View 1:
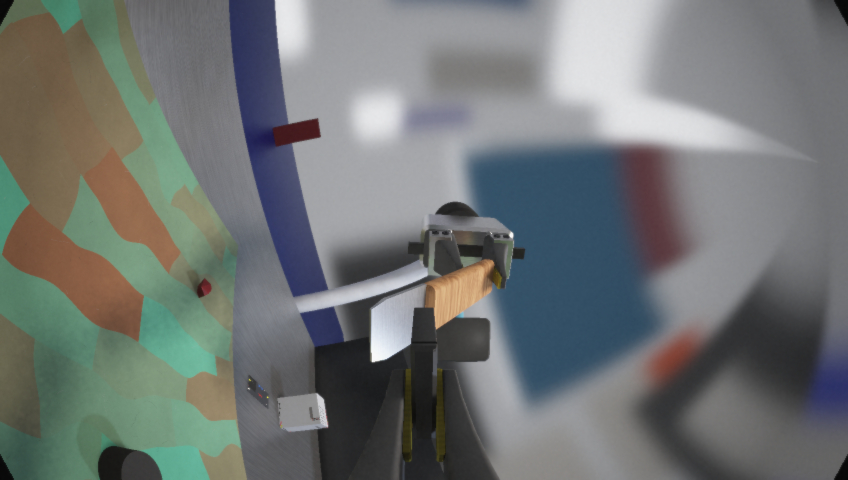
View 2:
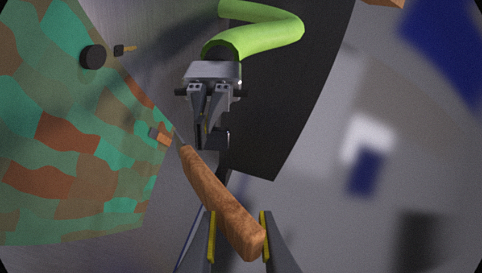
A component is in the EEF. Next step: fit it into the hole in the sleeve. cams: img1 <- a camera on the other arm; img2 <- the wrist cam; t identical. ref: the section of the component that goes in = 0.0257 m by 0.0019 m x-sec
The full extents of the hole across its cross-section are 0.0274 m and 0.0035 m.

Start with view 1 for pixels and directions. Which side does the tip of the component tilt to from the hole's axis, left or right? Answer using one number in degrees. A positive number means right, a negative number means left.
-32
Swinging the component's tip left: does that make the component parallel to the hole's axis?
no
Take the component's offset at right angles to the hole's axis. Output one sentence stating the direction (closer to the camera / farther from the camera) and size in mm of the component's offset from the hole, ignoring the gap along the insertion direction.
The component is 6.0 mm farther from the camera.
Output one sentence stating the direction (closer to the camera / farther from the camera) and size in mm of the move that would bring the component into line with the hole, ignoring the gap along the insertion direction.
Move it 6.0 mm closer to the camera.
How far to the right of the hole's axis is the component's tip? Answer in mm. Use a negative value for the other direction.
-18.6
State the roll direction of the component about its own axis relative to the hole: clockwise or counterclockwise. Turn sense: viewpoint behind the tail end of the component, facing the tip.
counterclockwise
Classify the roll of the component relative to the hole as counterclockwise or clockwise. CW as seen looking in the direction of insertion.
counterclockwise
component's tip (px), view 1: (370, 336)
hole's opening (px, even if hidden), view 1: (423, 350)
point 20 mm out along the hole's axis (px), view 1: (423, 325)
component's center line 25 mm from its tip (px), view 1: (410, 317)
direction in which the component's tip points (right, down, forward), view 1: [-0.54, 0.09, -0.84]
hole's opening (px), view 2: (199, 137)
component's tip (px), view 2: (175, 140)
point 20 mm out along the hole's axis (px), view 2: (194, 147)
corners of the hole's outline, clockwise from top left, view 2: (196, 123), (200, 124), (201, 149), (198, 149)
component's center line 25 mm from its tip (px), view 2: (182, 152)
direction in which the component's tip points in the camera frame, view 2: [-0.56, -0.36, 0.75]
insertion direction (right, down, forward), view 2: [-0.02, -0.42, 0.91]
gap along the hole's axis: 13.9 mm
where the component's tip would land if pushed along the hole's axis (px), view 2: (179, 134)
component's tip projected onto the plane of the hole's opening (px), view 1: (363, 355)
